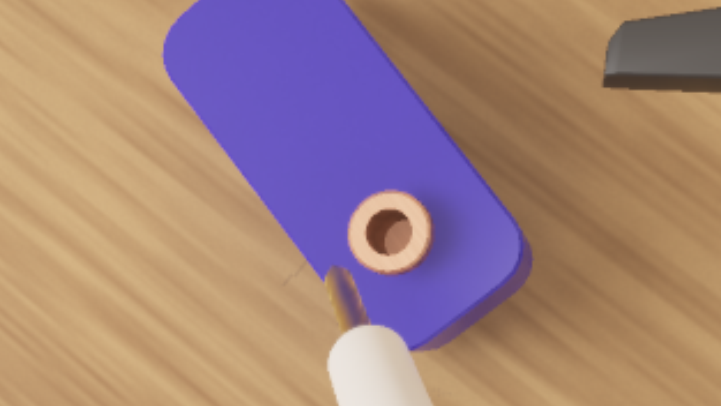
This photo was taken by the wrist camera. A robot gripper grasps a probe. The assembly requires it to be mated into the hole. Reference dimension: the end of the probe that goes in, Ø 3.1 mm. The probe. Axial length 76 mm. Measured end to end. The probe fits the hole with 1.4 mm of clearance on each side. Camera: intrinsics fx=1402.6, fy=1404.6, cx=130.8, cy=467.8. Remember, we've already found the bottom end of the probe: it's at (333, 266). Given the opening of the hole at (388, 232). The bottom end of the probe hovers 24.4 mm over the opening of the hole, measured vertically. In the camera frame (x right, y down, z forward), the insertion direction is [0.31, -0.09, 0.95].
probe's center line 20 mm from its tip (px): (357, 332)
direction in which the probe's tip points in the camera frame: [0.00, -0.46, 0.89]
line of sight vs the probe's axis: 20.7 degrees
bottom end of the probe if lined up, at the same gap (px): (359, 215)
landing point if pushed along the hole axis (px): (366, 276)
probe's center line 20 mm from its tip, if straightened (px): (298, 256)
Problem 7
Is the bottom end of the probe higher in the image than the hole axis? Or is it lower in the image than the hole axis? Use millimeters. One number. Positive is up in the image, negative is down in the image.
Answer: -6
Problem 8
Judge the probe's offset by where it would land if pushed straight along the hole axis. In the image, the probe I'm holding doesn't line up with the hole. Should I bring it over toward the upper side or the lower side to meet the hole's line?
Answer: upper
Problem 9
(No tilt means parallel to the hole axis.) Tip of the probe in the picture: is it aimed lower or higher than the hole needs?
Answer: higher
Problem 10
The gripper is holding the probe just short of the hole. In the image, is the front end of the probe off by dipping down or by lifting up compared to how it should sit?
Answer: up
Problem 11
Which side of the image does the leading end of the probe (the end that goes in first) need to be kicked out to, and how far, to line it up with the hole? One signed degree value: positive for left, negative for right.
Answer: -16.4°
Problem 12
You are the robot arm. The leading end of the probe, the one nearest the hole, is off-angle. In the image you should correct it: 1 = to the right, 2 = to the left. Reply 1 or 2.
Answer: 1
